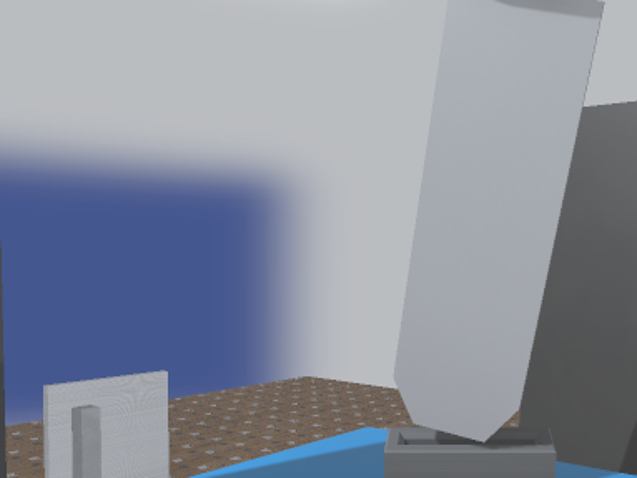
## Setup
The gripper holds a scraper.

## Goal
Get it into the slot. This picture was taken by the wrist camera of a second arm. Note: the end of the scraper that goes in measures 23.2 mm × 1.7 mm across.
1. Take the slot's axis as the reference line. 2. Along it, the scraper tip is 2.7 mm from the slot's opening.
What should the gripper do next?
Tilt the scraper's back end 9° left, pivoting on its tip. Twist it 14° counterclockwise, as seen from its back end. Move the scraper 3.8 mm right and 2.7 mm to the far side. Then slide it straight in.
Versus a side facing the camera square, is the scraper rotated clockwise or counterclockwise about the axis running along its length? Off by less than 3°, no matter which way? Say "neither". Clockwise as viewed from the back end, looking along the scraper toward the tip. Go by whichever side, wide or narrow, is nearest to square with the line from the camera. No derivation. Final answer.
clockwise
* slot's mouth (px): (469, 438)
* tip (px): (449, 431)
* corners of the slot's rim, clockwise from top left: (404, 434), (534, 434), (536, 442), (403, 442)
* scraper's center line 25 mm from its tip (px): (472, 300)
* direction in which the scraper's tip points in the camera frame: [-0.17, 0.94, 0.30]
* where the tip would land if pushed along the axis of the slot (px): (449, 445)
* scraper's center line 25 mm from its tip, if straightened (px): (449, 299)
